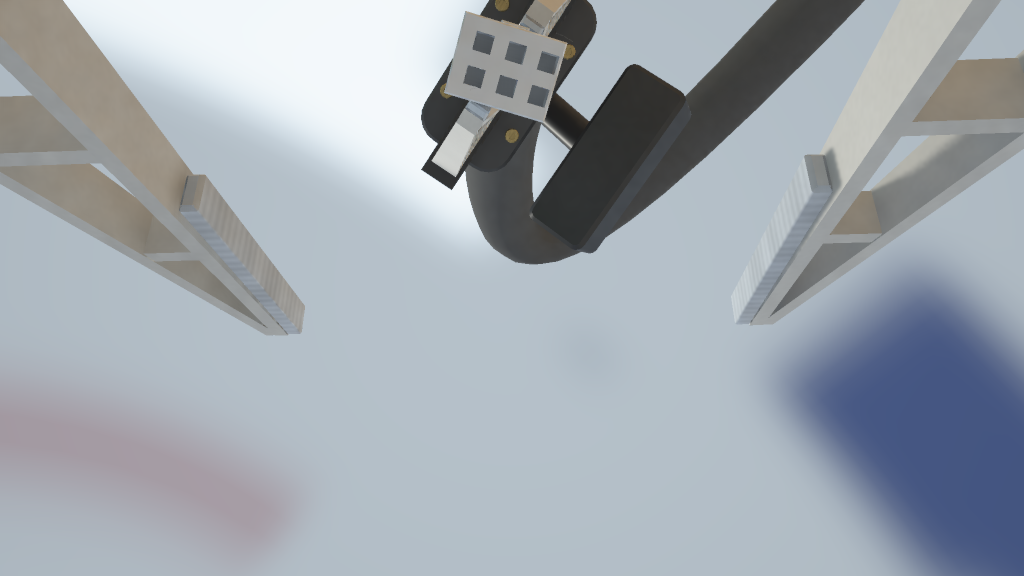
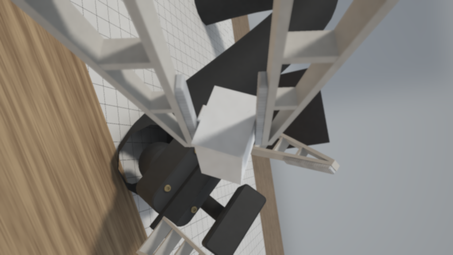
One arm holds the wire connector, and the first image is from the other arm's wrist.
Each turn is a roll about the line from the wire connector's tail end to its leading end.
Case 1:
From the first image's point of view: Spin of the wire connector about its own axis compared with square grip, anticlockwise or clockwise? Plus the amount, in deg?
anticlockwise, 18 deg
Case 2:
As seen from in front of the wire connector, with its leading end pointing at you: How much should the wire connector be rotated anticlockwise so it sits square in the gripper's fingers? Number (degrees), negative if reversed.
-18
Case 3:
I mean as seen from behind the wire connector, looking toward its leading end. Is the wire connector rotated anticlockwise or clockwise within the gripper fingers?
clockwise
